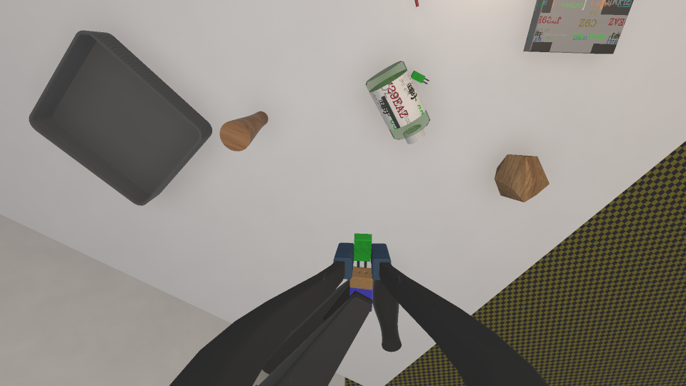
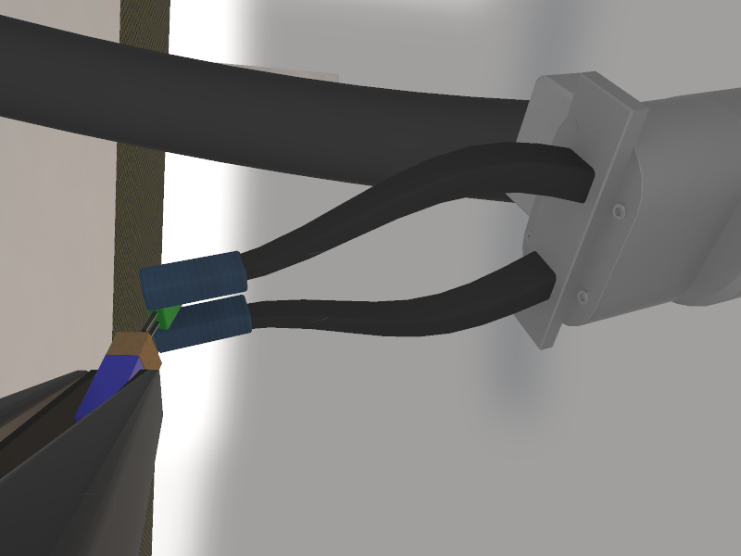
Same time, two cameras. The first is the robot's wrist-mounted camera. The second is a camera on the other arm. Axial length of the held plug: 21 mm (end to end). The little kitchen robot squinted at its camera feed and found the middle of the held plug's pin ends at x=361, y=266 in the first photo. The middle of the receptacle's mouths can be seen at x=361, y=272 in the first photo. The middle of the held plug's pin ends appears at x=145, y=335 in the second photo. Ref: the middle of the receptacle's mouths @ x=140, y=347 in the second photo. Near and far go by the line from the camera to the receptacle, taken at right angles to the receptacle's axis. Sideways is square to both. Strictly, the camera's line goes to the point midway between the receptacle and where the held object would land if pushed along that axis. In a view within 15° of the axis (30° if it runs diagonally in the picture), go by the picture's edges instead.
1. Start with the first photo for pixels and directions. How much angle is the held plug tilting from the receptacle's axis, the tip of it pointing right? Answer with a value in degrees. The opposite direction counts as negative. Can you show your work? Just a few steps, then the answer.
Tip at x=361, y=266
20 mm back along its center line: x=363, y=237
If it were straight, that would be at x=361, y=234
The difference has a component of 1.2 px right
At about 2.17 px/mm, that's 1.2 / 2.17 = 0.6 mm
Its back end leans asin(0.6 / 20) = 2° that way, so its tip points left
Final answer: -2

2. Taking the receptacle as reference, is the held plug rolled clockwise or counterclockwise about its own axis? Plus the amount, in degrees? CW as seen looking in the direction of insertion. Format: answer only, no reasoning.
counterclockwise, 6°

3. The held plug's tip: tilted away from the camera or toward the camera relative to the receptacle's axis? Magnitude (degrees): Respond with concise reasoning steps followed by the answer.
Tip at x=361, y=266
20 mm back along its center line: x=363, y=237
If it were straight, that would be at x=361, y=234
The difference has a component of 2.8 px toward the camera
At about 1.34 px/mm, that's 2.8 / 1.34 = 2.1 mm
Its back end leans asin(2.1 / 20) = 6° that way, so its tip points away from the camera
Final answer: away, 6°
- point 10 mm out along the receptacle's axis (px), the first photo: x=361, y=257
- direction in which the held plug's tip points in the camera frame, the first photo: [0.01, 0.81, 0.59]
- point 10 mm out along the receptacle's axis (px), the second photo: x=153, y=317
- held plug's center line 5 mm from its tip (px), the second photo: x=154, y=321
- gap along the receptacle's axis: 3.6 mm
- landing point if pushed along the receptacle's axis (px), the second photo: x=140, y=347
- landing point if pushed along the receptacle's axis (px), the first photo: x=361, y=272
